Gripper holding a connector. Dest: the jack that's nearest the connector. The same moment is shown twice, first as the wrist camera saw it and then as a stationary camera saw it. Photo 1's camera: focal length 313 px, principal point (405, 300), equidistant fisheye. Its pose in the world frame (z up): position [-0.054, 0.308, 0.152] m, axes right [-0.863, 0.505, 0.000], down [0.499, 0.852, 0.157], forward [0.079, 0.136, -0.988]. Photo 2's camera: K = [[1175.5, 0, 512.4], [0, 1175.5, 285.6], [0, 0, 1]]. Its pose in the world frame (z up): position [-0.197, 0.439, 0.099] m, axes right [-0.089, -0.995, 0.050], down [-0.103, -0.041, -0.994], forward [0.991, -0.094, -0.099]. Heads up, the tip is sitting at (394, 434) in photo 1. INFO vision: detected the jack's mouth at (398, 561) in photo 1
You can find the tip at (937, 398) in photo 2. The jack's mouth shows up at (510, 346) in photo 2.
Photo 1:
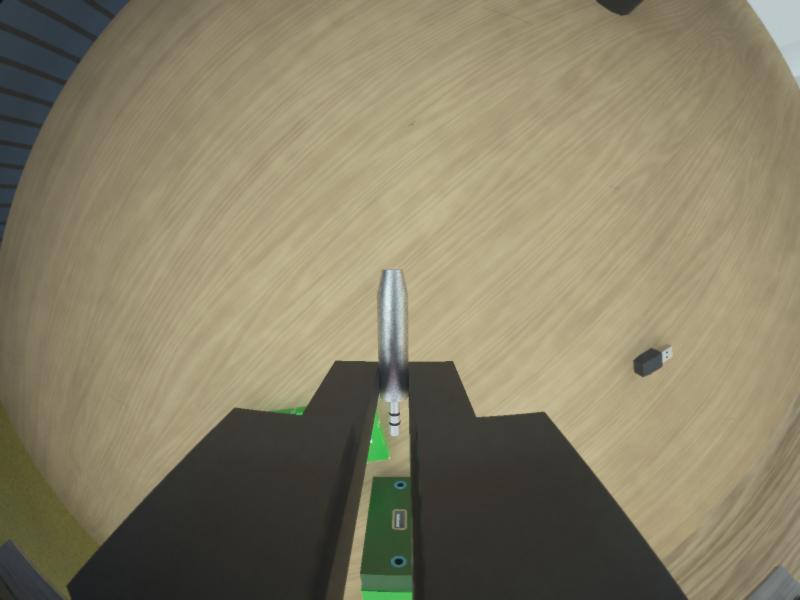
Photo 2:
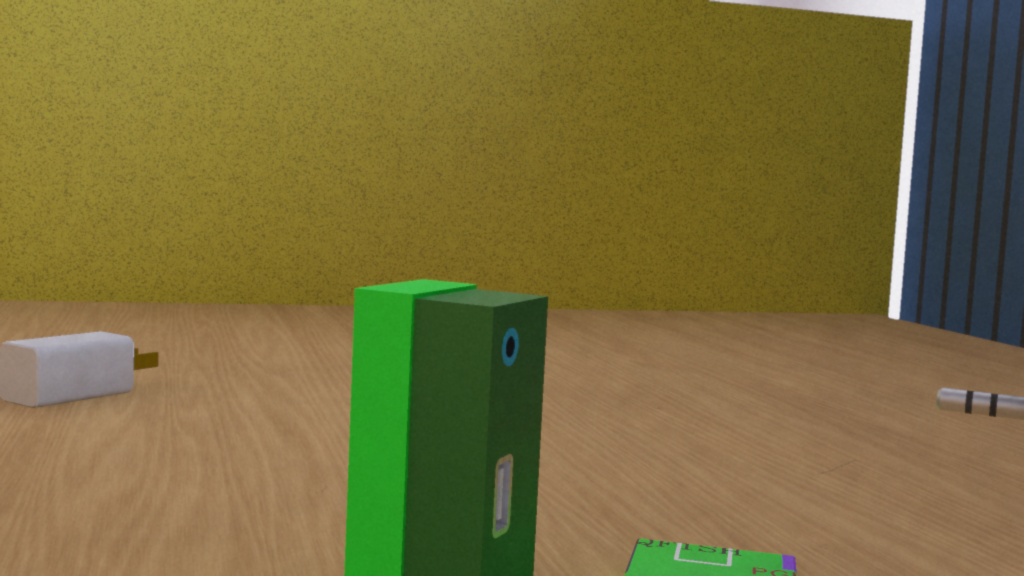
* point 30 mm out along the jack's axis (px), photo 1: (397, 522)
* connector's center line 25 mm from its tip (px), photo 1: (393, 361)
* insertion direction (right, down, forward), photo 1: [0.00, 0.99, 0.16]
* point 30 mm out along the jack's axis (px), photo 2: (667, 365)
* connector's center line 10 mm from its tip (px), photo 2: (1006, 406)
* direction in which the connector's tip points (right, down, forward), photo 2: [-0.91, -0.09, 0.41]
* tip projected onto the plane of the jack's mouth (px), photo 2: (510, 347)
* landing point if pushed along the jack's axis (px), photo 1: (398, 561)

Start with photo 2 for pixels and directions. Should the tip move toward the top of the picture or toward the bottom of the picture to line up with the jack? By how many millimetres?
0.0 mm

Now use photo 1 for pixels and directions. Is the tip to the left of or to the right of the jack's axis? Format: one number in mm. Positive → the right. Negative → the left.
-0.2
